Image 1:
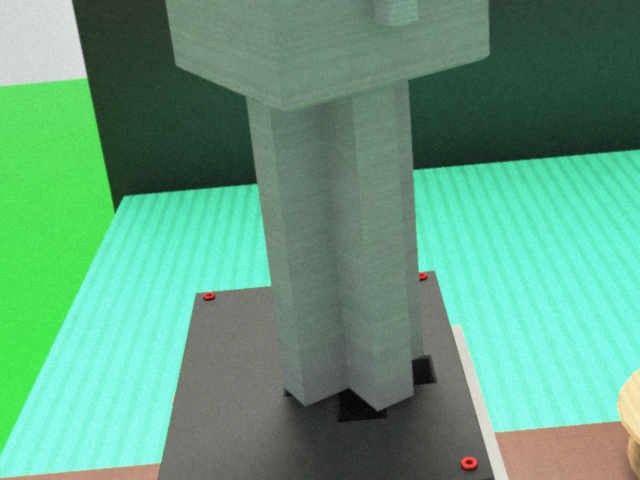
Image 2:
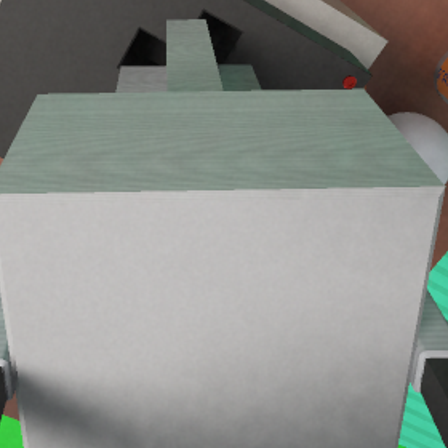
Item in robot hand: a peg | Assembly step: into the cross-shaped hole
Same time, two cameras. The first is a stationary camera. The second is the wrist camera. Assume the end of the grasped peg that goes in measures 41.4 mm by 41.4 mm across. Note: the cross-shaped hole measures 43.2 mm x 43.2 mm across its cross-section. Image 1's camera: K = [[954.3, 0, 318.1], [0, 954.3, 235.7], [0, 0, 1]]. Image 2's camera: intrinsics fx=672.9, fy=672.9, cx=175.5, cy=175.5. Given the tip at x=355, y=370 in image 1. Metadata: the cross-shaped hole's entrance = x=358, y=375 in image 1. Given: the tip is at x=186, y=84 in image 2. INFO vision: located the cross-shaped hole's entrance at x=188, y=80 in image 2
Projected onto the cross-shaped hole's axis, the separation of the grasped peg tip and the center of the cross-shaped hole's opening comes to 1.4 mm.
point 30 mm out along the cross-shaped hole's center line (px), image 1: x=350, y=285
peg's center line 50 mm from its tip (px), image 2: x=192, y=145
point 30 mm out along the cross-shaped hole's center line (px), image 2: x=192, y=113
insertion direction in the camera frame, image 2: [-0.02, -0.43, 0.90]
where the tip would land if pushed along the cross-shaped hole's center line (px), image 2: x=186, y=82
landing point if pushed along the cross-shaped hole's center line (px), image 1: x=355, y=374
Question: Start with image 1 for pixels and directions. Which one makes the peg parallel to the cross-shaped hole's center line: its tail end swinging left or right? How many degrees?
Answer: 0.0°
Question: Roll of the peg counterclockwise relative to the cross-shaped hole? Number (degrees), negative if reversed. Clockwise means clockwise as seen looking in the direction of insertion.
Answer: 30.2
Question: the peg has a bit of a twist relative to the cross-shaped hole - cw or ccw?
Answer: ccw
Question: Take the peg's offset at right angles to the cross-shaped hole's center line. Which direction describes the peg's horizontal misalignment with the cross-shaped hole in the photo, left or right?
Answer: Left
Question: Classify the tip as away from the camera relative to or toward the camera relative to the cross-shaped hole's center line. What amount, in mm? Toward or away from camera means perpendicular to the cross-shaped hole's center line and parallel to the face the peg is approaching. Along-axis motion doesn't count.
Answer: 0 mm
